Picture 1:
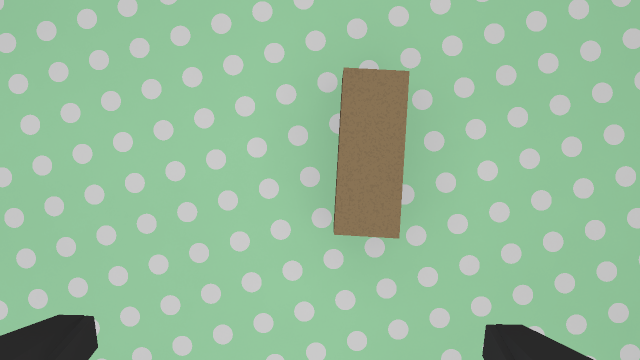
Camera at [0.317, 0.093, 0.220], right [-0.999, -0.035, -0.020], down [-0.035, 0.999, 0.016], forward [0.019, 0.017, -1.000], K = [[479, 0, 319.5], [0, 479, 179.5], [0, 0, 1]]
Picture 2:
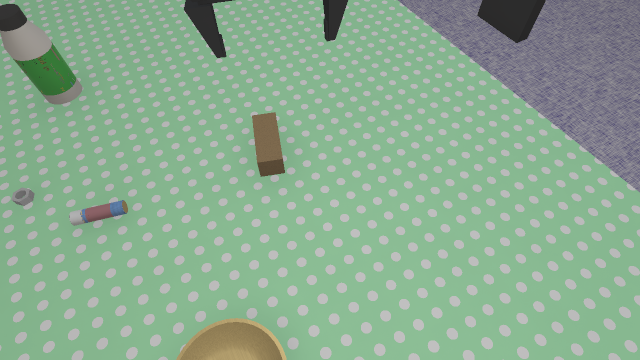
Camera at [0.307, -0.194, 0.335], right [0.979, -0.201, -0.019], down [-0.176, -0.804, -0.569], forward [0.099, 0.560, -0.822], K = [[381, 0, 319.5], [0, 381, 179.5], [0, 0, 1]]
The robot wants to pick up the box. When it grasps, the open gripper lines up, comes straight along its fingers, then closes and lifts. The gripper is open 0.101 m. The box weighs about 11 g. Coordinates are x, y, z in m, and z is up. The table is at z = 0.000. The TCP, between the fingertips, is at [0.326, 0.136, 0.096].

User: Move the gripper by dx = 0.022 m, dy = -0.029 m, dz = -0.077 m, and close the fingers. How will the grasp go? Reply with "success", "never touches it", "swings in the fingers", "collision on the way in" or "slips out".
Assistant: collision on the way in

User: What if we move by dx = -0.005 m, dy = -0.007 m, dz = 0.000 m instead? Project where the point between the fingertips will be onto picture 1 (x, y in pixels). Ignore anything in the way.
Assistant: [308, 308]

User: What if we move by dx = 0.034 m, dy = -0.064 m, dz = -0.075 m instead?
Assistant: [227, 116]

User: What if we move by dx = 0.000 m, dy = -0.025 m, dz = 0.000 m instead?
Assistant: [291, 239]

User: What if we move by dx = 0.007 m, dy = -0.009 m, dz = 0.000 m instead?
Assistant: [264, 298]

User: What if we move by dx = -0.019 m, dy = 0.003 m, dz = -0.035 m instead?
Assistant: [354, 311]

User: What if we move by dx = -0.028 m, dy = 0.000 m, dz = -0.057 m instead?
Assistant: [374, 286]
